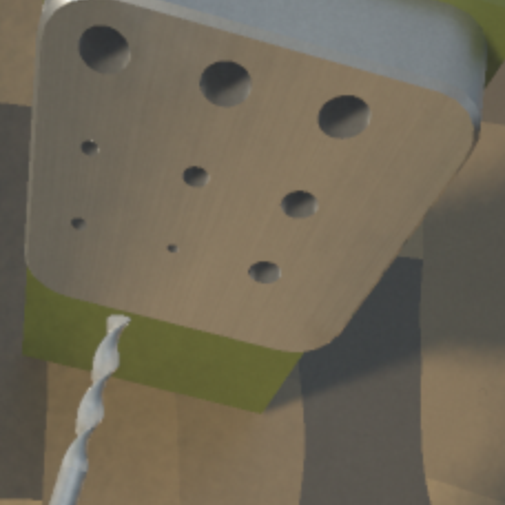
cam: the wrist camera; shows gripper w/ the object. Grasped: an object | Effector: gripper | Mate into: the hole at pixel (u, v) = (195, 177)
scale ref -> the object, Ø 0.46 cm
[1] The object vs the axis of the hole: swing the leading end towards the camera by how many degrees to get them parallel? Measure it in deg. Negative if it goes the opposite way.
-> 7.2

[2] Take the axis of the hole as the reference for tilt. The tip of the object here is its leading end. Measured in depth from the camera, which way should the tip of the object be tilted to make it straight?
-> Toward the camera

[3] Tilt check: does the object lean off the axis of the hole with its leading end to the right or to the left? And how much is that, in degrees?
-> Right, 3.2°

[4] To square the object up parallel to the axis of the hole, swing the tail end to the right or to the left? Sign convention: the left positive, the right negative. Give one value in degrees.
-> -3.2

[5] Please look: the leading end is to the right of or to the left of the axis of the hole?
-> Left

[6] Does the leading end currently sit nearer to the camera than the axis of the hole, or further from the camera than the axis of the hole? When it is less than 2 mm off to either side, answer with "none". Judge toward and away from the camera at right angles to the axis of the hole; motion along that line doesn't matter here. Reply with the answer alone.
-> none
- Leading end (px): (118, 319)
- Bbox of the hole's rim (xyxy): [182, 166, 209, 187]
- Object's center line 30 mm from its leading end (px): (79, 452)
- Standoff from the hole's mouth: 3.39 cm
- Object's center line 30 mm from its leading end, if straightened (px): (87, 465)
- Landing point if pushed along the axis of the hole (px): (151, 172)
